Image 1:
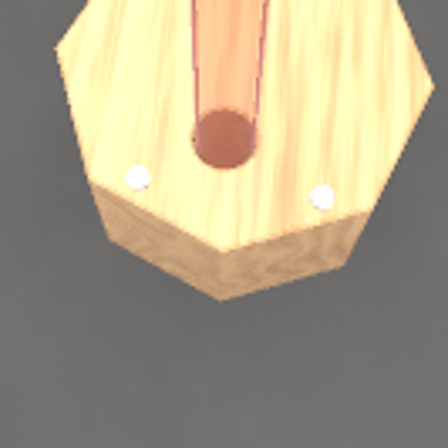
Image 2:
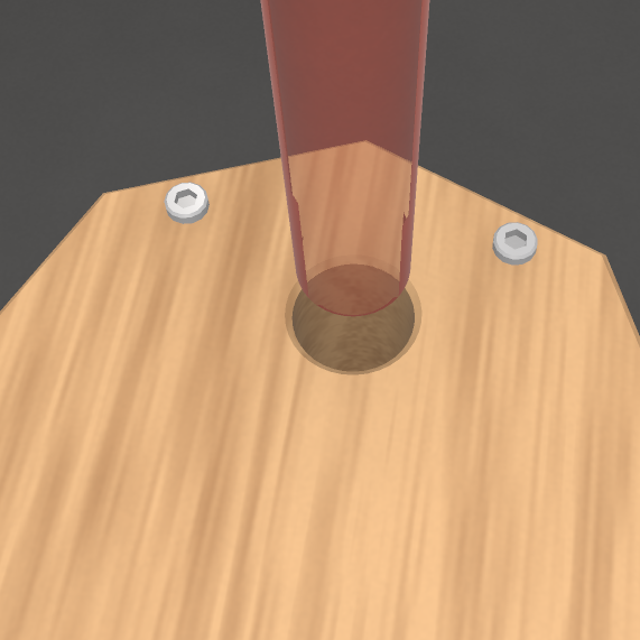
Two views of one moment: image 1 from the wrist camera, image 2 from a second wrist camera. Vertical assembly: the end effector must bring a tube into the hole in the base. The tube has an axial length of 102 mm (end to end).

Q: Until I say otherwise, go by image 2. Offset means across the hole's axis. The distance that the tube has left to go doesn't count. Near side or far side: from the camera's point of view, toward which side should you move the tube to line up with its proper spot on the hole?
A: Near side

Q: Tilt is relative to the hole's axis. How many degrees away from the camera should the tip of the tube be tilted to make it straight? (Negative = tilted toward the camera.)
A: -4°
